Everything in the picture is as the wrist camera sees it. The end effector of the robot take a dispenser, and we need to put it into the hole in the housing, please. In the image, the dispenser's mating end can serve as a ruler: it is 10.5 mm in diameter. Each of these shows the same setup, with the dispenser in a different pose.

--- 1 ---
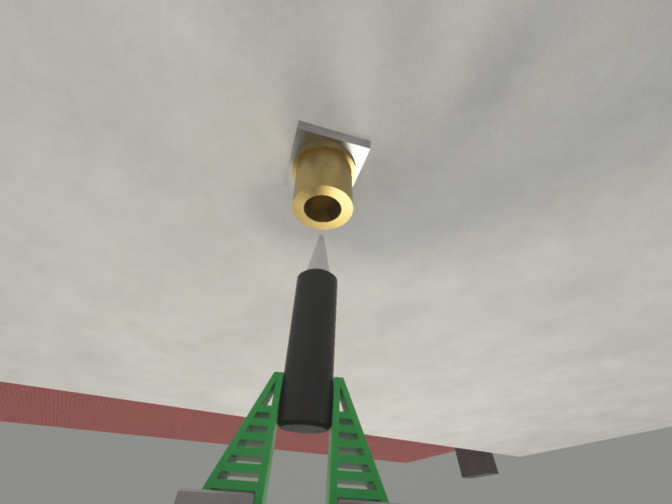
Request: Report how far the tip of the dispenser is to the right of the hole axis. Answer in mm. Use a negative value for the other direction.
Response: 0.0
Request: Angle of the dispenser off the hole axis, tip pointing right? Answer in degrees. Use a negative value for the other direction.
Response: +2
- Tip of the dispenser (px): (321,236)

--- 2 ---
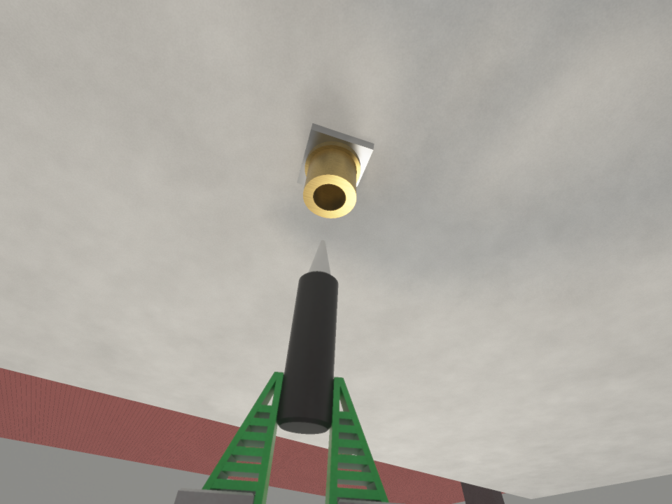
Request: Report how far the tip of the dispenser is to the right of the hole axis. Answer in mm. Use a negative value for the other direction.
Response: -0.7
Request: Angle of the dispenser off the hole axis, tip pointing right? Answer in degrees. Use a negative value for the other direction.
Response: -1
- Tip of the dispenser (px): (322,241)

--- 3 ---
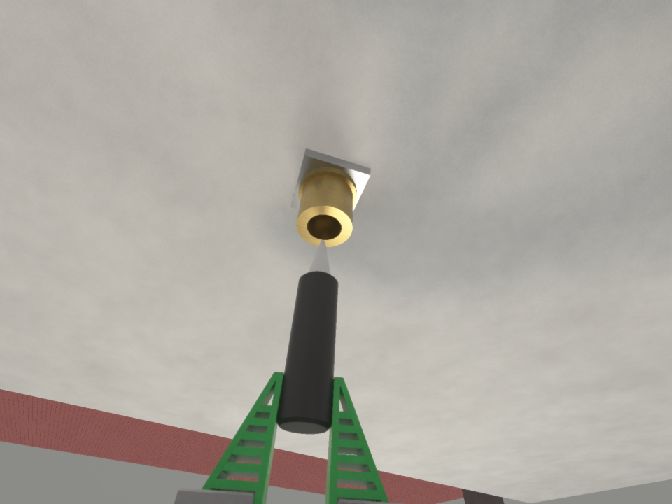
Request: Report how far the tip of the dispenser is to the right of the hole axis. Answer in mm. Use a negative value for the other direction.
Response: 0.0
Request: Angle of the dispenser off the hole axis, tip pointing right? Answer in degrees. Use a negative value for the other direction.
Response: 0
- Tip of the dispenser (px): (322,241)

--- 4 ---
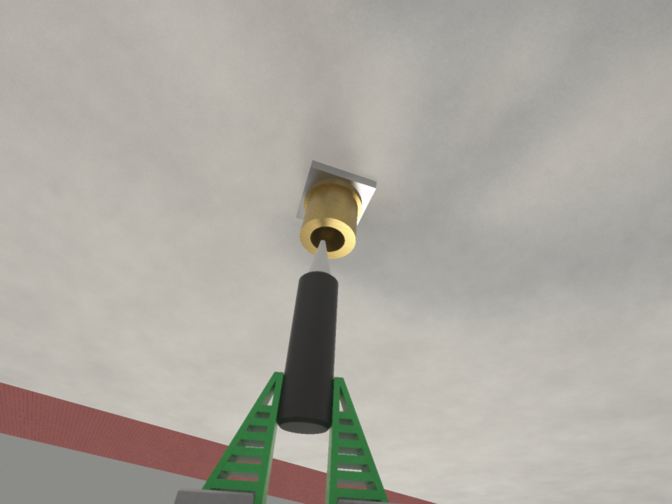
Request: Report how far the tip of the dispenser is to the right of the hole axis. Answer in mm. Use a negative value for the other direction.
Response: -1.9
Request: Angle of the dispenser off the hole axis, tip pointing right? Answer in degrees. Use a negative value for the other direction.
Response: -3
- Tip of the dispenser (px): (322,241)

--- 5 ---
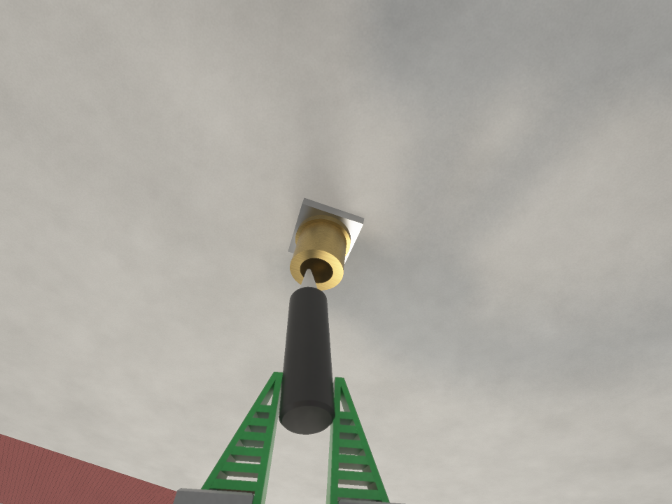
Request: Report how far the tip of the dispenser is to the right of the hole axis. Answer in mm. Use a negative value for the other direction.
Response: -3.6
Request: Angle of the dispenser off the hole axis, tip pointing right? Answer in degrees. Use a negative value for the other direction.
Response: -8
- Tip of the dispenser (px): (308,270)

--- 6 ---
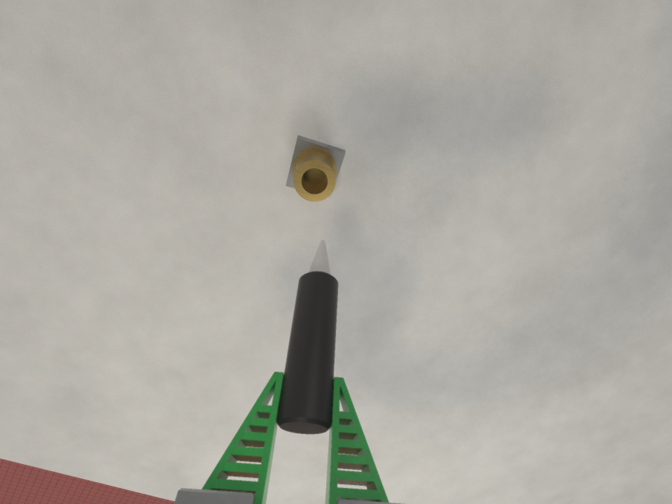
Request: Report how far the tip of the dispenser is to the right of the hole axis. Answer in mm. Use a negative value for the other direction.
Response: +3.8
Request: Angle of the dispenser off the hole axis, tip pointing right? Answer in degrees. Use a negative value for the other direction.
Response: +5
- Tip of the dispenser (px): (322,241)

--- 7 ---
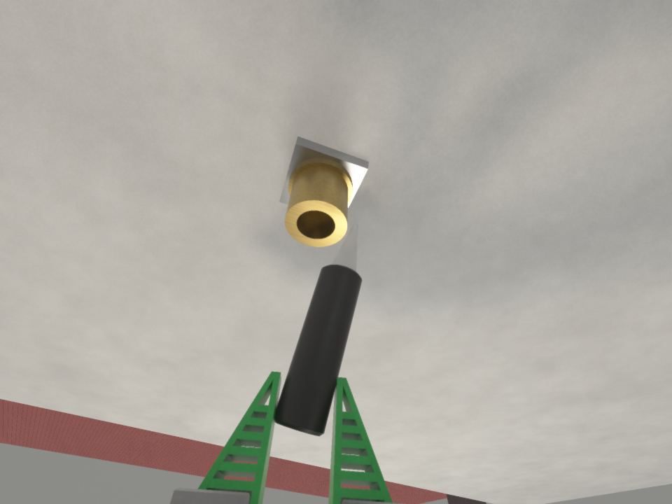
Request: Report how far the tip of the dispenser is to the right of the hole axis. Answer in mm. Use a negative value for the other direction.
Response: +16.0
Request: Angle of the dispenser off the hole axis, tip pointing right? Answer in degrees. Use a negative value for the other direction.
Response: +12
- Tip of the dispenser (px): (355,225)
